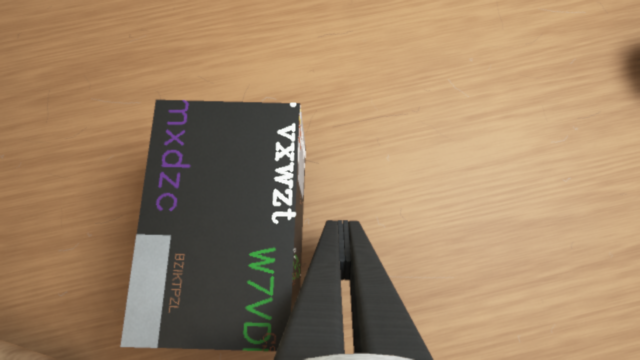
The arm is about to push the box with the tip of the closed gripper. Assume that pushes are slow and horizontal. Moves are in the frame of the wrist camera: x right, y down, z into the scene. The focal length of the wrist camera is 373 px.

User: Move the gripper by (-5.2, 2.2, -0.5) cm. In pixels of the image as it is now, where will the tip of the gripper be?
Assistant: (229, 279)

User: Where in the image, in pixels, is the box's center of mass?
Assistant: (234, 224)

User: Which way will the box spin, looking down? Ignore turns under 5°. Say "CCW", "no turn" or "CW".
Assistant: CW

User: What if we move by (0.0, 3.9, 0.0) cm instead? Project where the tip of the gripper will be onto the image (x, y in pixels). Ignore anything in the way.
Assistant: (342, 311)

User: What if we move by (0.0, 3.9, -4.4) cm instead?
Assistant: (349, 355)

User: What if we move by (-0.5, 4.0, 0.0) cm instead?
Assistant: (330, 311)
